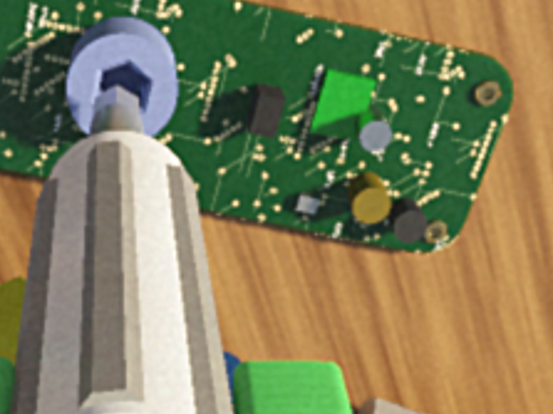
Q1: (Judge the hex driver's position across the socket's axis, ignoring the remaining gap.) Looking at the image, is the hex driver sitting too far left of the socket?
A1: Yes

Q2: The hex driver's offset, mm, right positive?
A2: -0.9 mm

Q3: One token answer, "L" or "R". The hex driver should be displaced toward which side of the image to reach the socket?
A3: R

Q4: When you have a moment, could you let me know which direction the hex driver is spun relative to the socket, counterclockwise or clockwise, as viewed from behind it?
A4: Counterclockwise

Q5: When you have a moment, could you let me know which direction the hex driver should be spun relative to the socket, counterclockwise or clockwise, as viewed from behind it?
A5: Clockwise

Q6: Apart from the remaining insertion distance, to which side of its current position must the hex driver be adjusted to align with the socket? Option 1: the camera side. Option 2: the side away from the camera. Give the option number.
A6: 1

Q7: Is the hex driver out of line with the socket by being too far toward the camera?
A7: No
